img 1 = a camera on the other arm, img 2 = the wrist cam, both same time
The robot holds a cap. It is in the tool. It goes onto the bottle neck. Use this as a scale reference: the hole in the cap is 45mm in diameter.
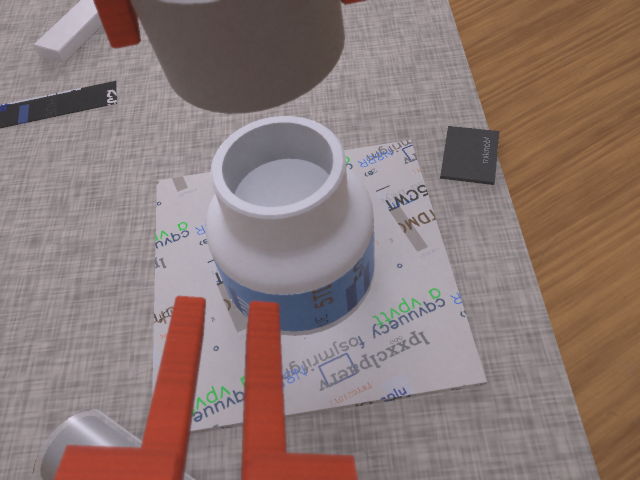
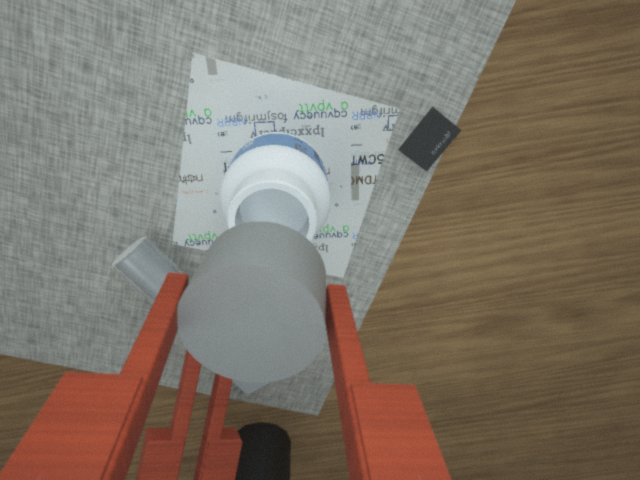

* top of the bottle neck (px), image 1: (277, 162)
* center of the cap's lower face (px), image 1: (254, 47)
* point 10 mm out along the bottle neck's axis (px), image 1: (272, 141)
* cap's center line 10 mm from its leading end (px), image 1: (244, 15)
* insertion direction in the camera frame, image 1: [0.08, 0.56, 0.82]
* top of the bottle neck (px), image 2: (272, 223)
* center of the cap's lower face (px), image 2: (264, 276)
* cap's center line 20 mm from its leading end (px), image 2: (256, 307)
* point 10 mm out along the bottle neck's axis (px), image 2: (270, 232)
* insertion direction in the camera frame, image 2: [-0.05, -0.45, 0.89]
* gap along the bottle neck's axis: 46.2 mm
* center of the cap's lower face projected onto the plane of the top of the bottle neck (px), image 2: (272, 226)
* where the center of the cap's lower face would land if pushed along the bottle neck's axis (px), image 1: (278, 165)

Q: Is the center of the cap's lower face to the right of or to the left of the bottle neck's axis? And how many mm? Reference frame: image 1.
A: right, 0.2 mm

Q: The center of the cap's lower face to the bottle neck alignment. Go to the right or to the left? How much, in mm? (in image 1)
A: left, 0.2 mm

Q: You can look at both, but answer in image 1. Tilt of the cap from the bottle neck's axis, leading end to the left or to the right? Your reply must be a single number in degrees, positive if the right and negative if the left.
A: 4

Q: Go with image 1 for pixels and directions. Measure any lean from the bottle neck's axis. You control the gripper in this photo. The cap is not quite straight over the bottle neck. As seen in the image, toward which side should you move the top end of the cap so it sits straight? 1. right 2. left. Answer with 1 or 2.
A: 1

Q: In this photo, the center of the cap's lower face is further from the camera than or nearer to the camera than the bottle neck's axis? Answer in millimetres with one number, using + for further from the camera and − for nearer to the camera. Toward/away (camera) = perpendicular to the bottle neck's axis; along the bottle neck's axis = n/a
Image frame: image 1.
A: -1.4
